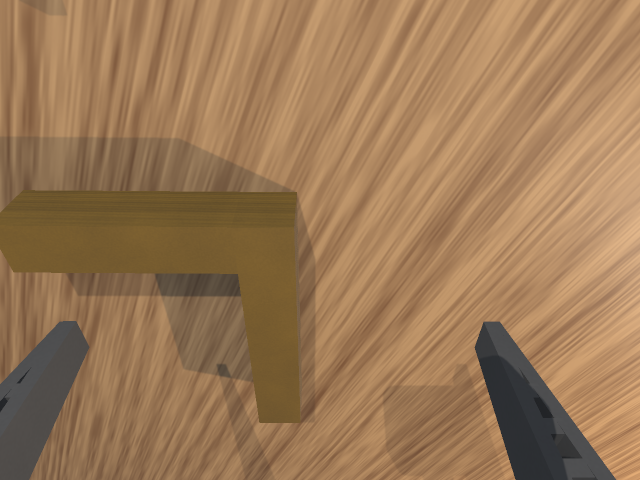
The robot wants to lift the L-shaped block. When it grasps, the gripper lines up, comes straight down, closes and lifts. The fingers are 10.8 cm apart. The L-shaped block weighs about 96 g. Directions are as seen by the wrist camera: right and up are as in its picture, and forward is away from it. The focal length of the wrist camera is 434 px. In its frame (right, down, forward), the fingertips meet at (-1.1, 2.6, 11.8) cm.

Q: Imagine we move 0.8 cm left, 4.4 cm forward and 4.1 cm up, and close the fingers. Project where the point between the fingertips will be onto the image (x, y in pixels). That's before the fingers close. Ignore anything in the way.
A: (270, 199)

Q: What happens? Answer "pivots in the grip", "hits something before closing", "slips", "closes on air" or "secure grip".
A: hits something before closing

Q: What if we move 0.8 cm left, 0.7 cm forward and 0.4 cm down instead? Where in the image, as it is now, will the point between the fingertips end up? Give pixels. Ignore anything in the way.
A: (257, 345)

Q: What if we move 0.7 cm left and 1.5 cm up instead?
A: (256, 278)

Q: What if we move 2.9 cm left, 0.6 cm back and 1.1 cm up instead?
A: (167, 297)

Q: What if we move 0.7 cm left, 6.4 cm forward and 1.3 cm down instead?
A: (278, 331)

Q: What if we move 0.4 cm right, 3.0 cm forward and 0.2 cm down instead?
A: (300, 320)

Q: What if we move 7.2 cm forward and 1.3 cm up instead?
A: (296, 268)

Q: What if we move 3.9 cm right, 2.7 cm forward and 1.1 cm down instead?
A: (403, 348)
